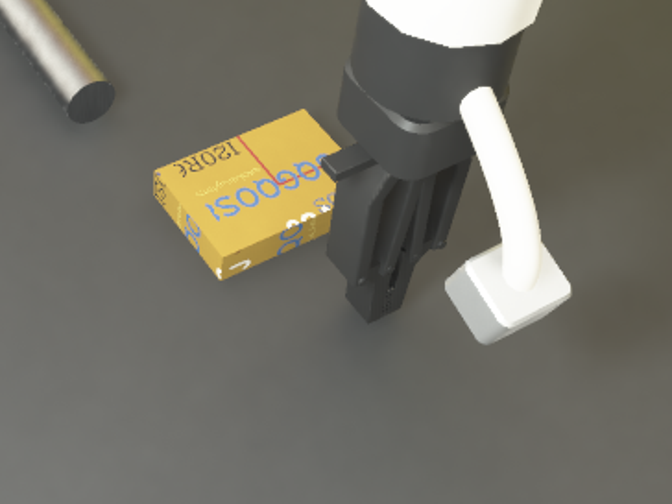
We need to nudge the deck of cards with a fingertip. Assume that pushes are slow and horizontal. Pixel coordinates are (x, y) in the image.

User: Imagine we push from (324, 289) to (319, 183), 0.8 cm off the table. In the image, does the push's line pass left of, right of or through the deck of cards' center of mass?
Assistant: Right of it

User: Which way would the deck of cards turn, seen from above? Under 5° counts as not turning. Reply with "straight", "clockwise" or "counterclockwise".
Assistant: counterclockwise
